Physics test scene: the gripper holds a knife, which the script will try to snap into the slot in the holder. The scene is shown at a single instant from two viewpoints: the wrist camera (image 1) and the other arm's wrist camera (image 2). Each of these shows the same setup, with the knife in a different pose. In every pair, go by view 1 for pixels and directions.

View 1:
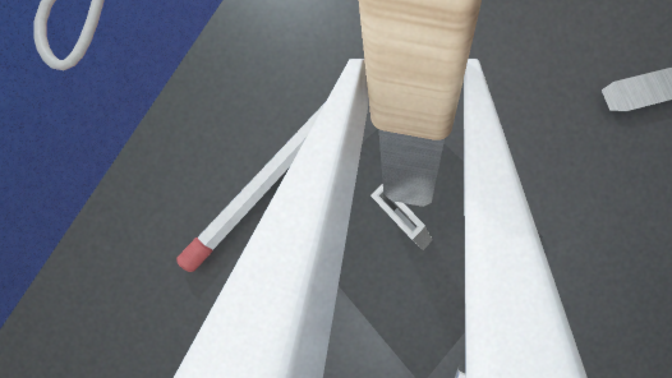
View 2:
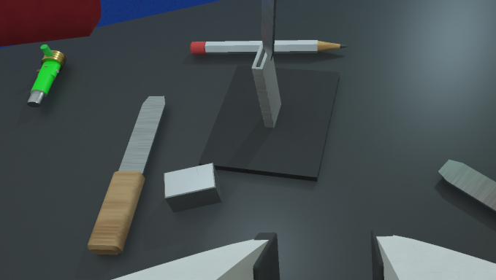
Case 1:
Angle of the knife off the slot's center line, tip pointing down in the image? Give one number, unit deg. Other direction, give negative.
7
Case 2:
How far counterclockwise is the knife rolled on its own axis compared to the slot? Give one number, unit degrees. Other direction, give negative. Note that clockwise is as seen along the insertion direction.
35
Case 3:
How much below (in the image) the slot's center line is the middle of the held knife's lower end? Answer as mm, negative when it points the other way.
-2

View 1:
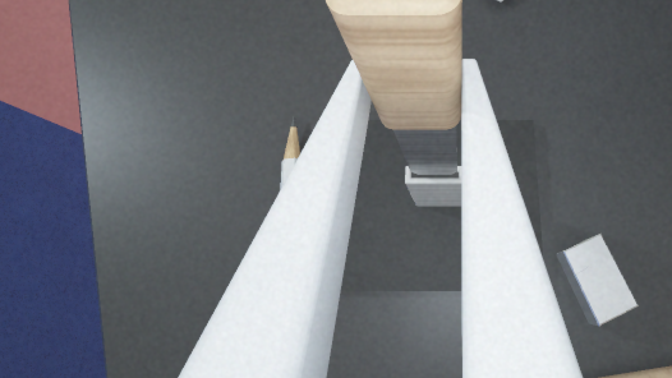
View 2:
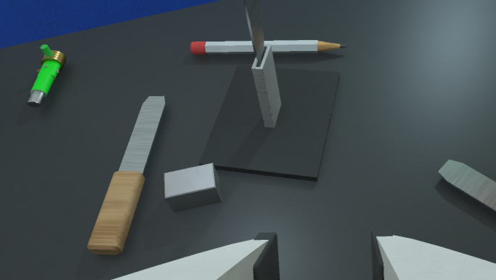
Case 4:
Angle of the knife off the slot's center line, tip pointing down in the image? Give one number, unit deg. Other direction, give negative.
0
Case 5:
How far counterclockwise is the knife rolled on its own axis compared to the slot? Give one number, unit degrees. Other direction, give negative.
0
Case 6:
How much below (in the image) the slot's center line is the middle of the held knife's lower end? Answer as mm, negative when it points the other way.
0
